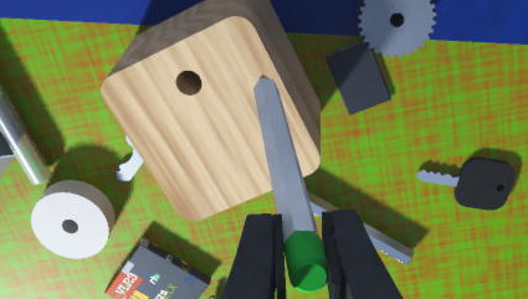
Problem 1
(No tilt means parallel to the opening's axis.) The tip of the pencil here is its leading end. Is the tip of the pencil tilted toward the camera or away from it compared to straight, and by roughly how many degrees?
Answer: Away from the camera, 4°

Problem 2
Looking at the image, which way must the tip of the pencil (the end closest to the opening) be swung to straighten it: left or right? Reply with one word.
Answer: right

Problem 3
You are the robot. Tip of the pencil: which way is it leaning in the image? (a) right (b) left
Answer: b

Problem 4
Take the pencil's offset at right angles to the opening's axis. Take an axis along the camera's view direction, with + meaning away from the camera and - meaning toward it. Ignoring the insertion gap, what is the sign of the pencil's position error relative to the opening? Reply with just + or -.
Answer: -

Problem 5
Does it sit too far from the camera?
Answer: No.

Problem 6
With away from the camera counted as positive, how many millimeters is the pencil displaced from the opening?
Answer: -16.3 mm

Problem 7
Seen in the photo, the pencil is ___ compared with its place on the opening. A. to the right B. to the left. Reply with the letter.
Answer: A
